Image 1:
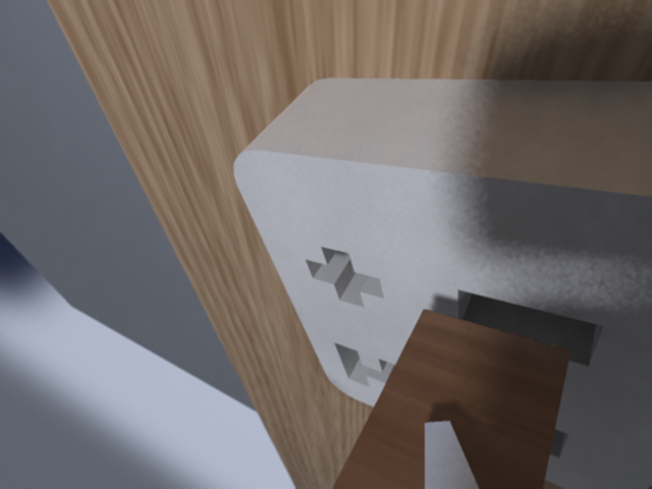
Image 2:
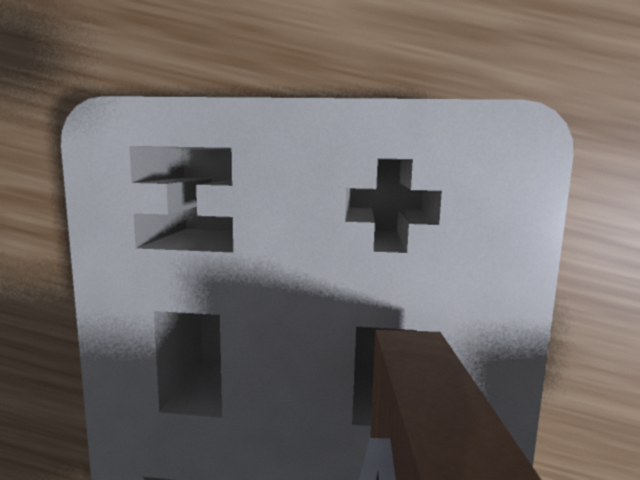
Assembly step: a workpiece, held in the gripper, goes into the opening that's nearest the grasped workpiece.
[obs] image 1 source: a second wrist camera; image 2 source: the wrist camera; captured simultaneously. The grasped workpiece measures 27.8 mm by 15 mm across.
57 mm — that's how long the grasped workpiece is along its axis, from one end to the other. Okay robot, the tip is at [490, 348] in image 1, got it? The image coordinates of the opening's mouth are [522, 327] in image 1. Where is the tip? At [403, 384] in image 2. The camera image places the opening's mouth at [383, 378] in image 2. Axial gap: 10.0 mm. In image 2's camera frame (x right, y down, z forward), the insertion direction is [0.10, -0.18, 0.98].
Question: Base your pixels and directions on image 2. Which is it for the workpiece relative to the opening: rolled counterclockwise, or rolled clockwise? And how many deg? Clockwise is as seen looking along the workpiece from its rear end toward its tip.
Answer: 0 degrees
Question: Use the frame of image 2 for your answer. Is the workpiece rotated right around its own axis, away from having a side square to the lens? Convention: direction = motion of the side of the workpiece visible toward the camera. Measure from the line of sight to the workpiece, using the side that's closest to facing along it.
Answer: yes
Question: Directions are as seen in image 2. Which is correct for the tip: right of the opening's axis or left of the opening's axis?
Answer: right
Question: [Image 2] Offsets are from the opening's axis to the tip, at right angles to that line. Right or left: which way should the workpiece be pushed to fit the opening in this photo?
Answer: It should be pushed to the left.
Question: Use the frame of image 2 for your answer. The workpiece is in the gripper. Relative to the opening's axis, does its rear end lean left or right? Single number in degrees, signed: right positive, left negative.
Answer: 5
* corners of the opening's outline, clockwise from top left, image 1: [457, 289], [603, 326], [588, 366], [459, 328]
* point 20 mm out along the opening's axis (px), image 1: [498, 407]
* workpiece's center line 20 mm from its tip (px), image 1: [460, 433]
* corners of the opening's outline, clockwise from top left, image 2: [355, 326], [416, 329], [410, 429], [352, 424]
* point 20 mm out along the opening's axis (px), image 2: [387, 424]
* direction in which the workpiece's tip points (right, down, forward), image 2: [0.01, -0.18, 0.98]
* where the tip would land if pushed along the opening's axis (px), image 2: [400, 364]
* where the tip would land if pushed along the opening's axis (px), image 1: [502, 310]
